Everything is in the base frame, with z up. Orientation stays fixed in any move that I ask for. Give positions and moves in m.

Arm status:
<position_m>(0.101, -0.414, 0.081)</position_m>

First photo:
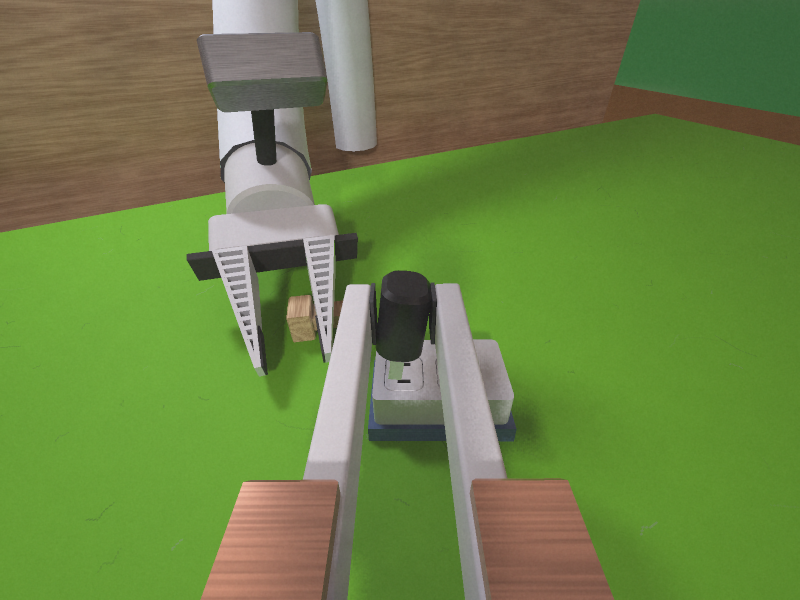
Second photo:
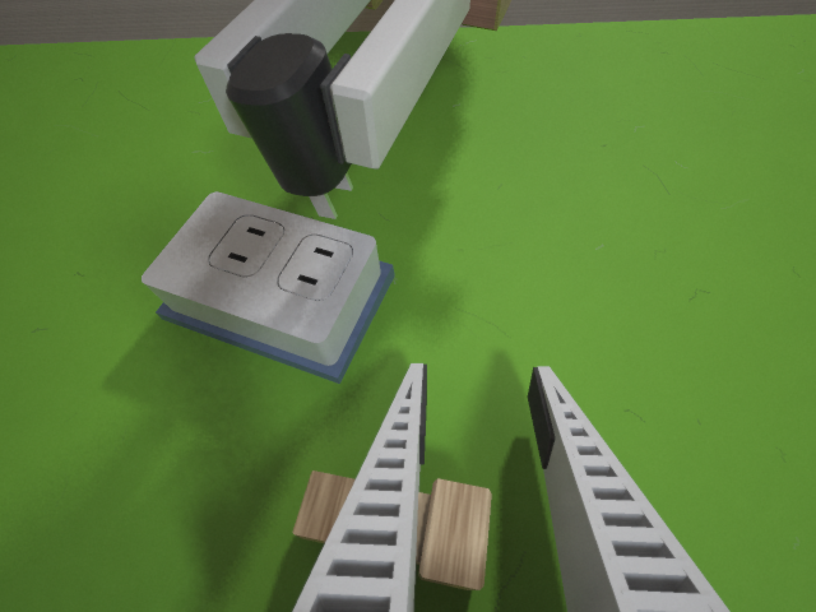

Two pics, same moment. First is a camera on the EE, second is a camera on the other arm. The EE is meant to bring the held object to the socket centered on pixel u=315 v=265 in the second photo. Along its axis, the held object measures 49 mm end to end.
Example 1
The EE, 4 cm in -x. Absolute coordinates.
(0.061, -0.414, 0.081)
